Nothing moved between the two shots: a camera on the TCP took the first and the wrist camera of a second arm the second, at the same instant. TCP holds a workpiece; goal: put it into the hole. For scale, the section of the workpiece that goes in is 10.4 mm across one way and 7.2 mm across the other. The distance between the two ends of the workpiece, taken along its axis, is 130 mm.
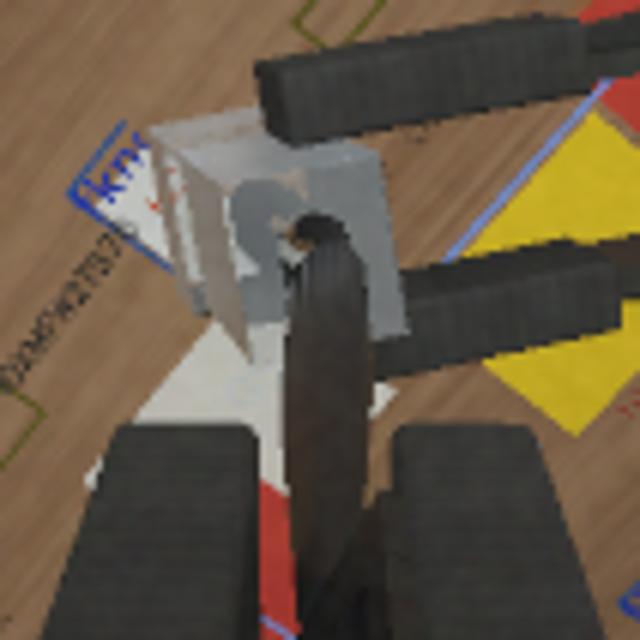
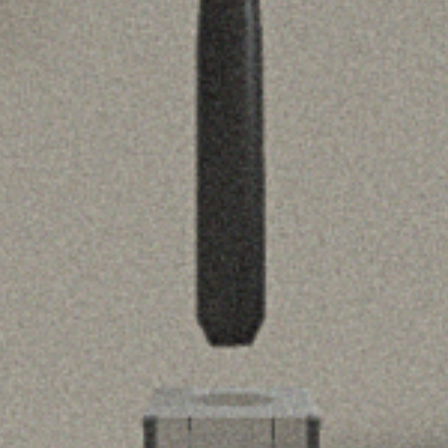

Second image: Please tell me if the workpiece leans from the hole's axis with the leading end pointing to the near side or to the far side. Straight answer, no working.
near side
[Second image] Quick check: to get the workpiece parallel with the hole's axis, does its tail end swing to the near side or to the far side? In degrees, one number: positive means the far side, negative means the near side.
-13
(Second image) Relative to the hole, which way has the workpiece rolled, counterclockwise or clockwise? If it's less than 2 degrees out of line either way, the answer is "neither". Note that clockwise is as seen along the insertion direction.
clockwise
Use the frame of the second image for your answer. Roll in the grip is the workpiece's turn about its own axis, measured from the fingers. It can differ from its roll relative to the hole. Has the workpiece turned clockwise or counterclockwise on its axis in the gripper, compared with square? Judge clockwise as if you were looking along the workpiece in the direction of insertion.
clockwise
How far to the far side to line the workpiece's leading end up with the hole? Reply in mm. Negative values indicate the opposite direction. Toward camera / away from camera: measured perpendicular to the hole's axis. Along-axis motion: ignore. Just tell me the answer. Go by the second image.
-0.7
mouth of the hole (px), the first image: [317, 261]
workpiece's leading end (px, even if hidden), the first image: [326, 275]
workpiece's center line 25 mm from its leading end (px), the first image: [326, 332]
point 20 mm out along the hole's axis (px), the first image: [358, 294]
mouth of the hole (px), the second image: [231, 399]
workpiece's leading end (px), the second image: [230, 346]
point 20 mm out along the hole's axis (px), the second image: [231, 257]
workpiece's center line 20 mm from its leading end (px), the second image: [230, 207]
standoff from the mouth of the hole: 7.5 mm
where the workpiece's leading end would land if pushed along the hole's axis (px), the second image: [230, 398]
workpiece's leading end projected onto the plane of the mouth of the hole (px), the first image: [312, 263]
